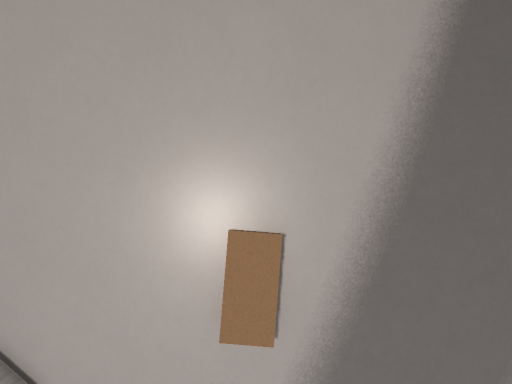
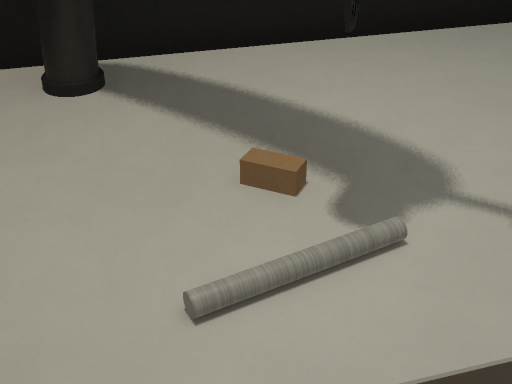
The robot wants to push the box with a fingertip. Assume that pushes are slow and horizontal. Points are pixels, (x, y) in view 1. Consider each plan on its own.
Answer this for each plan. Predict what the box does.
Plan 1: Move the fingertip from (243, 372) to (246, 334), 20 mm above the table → It slides along with almost no turn.
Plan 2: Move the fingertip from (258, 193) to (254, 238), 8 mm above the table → It slides along with almost no turn.
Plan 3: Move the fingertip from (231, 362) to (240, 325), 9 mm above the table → It slides along with almost no turn.
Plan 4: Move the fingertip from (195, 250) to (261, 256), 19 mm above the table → It slides, and turns clockwise by about 40° (seen from above).
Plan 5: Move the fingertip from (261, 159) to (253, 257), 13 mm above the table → It slides along with almost no turn.
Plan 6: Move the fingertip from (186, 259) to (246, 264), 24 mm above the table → It slides, and turns clockwise by about 25° (seen from above).
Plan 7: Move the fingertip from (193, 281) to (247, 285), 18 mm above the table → It slides along with almost no turn.
